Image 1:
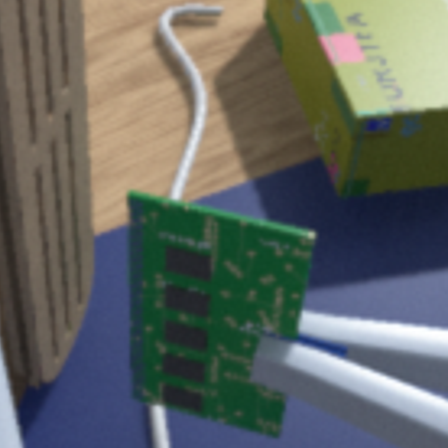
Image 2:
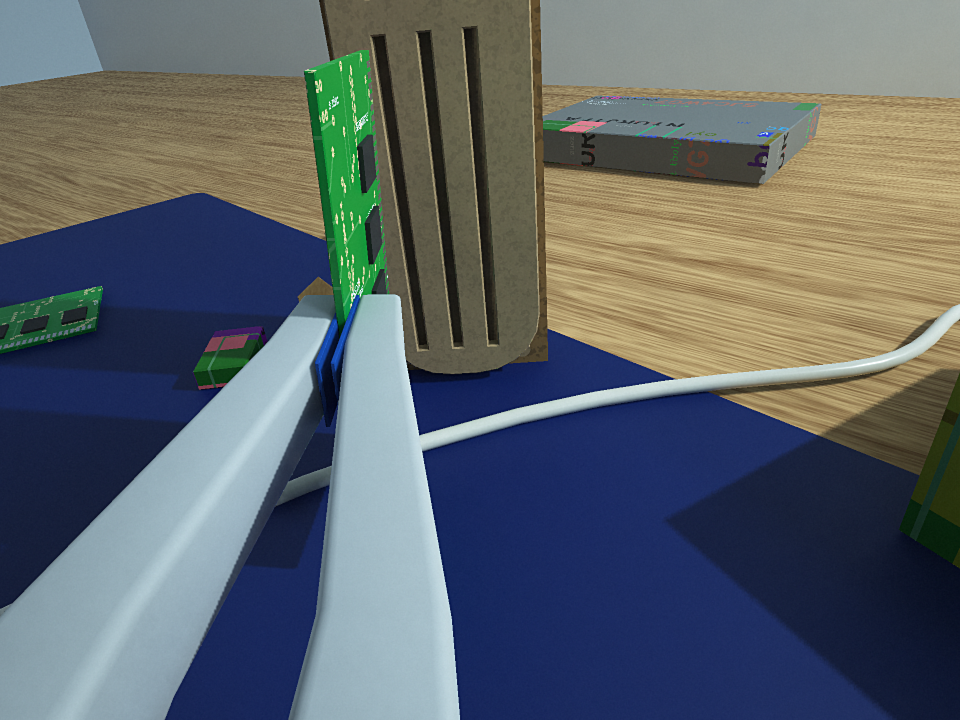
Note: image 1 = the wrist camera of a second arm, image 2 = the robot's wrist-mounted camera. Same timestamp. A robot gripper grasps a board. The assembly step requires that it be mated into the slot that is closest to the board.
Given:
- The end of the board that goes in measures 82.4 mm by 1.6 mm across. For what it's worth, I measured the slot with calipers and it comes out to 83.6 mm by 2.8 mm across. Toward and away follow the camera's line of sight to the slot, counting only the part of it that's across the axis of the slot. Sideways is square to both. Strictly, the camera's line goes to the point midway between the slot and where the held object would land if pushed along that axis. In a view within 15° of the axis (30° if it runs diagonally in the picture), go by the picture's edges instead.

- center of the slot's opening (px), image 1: [48, 275]
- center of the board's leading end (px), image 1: [130, 305]
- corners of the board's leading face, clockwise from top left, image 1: [129, 195], [132, 390], [130, 395], [126, 199]
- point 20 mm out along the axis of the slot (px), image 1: [117, 294]
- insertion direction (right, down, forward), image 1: [-0.94, -0.27, 0.20]
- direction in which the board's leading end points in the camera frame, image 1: [-0.94, -0.25, 0.23]
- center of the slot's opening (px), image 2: [403, 213]
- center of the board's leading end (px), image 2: [382, 249]
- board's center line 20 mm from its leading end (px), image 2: [368, 282]
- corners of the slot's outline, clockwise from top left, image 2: [372, 40], [384, 39], [427, 347], [418, 347]
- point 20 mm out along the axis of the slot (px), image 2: [394, 241]
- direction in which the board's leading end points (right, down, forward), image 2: [0.00, -0.49, 0.87]
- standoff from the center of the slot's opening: 24.4 mm
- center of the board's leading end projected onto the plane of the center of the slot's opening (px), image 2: [394, 214]
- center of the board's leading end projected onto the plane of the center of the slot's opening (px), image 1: [44, 282]

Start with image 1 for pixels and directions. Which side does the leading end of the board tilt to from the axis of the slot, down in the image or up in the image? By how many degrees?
down, 1°

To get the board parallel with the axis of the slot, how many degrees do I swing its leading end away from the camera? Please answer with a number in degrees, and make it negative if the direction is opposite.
-2

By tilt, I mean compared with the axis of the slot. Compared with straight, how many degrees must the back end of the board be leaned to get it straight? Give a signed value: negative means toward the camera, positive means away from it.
+2°

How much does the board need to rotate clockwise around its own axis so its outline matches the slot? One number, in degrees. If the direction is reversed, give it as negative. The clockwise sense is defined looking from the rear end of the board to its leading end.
-4

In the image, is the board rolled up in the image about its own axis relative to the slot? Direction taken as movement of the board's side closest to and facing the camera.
yes

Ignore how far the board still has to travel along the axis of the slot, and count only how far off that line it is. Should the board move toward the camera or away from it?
away

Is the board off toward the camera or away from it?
toward
